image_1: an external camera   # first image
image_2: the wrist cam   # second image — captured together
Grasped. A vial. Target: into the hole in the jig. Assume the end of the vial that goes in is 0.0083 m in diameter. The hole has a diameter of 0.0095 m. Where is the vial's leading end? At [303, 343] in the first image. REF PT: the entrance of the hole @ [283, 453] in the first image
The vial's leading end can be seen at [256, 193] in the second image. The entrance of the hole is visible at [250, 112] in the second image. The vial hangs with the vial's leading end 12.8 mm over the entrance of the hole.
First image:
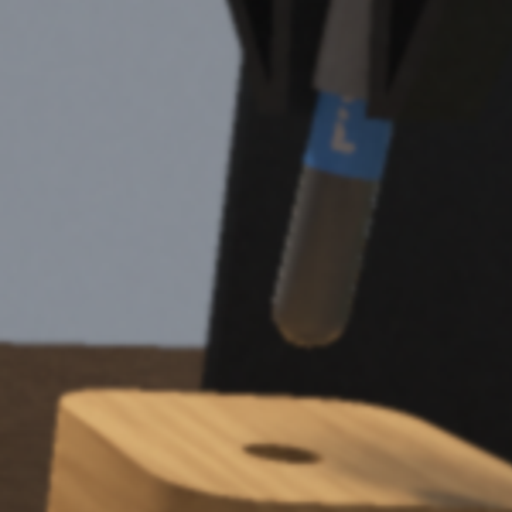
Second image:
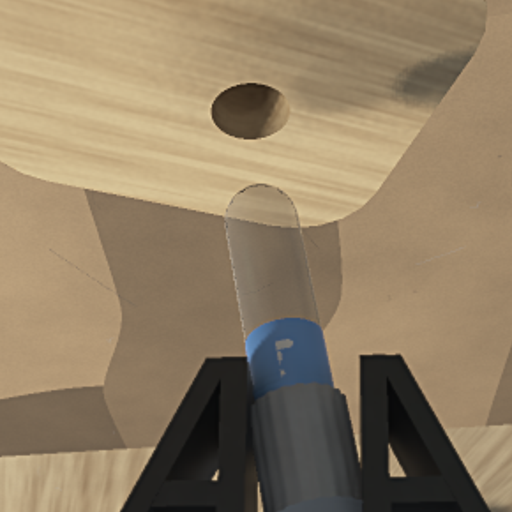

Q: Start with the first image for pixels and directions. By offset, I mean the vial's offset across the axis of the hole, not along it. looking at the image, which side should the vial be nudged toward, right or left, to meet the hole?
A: left
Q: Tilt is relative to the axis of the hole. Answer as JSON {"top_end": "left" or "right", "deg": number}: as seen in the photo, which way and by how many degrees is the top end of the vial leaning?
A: {"top_end": "right", "deg": 5}
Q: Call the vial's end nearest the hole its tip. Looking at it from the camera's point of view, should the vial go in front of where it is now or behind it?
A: front
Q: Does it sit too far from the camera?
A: Yes.
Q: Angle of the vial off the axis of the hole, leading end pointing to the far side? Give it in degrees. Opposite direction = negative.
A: 2
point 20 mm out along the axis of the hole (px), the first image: [305, 280]
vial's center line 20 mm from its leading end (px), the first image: [342, 170]
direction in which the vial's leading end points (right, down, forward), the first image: [-0.18, 0.96, 0.23]
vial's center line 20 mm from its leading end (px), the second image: [284, 340]
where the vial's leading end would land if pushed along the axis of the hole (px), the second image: [250, 106]
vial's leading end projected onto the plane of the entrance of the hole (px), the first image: [288, 453]
